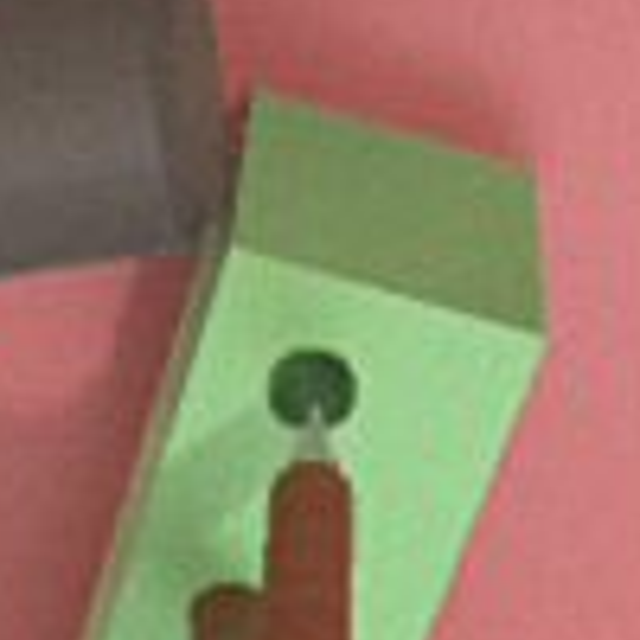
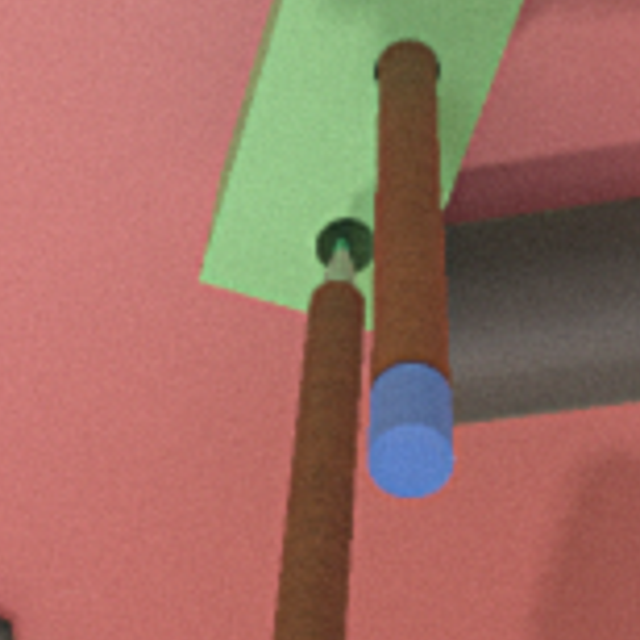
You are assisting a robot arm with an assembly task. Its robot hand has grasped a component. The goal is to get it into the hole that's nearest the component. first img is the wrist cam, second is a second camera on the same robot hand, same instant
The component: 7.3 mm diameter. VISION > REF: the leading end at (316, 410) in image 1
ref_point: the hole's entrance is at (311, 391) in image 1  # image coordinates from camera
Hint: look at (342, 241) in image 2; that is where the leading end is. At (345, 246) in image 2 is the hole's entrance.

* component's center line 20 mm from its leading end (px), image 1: (310, 514)
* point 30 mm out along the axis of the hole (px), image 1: (297, 568)
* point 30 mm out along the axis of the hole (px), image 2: (340, 350)
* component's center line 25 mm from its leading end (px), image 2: (334, 336)
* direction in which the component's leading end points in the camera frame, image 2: [0.12, -0.64, 0.76]
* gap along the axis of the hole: 1 mm
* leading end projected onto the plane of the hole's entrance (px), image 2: (342, 237)
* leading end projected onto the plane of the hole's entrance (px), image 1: (316, 404)
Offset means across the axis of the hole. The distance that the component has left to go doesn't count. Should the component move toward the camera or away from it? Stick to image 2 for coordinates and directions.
away
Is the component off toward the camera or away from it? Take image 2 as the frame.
toward
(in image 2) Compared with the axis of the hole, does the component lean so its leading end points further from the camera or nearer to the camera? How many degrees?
3.0° nearer
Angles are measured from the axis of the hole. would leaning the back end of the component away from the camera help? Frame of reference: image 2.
no
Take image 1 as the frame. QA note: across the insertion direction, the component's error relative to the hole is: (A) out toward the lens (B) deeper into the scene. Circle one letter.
B
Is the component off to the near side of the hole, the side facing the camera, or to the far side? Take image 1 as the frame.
far
